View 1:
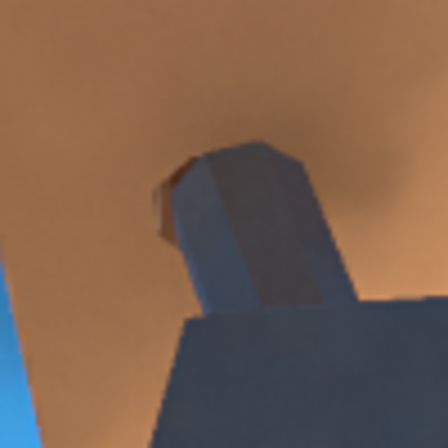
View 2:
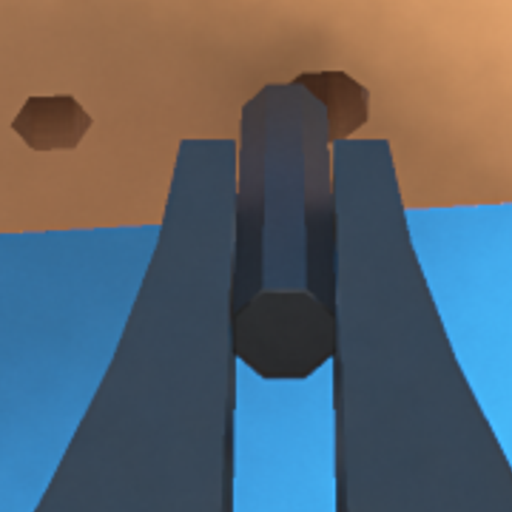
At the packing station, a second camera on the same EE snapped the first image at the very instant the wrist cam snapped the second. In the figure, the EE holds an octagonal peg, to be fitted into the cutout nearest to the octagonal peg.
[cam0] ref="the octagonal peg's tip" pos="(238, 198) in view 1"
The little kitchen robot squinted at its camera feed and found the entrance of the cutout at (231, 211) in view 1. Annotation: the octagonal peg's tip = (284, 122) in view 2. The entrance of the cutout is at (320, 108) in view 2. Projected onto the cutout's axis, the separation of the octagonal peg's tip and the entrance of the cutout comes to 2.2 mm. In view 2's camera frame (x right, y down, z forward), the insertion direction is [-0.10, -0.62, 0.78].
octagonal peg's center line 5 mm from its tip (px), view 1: (262, 261)
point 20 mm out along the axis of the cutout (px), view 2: (352, 298)
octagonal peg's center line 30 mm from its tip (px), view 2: (284, 327)
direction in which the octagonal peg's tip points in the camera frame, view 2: [0.00, -0.37, 0.93]
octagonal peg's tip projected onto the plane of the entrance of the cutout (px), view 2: (281, 103)
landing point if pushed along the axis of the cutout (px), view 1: (241, 165)
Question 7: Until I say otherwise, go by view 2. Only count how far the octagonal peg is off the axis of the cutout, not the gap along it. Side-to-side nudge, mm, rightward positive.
2.9 mm
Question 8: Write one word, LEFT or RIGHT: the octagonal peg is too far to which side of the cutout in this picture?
LEFT
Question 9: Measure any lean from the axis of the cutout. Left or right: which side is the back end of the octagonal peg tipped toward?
Left
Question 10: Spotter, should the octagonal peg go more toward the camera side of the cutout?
No
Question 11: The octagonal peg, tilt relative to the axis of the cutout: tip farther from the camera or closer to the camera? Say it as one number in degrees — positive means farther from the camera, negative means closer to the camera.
+17
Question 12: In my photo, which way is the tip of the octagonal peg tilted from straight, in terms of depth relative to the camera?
Away from the camera
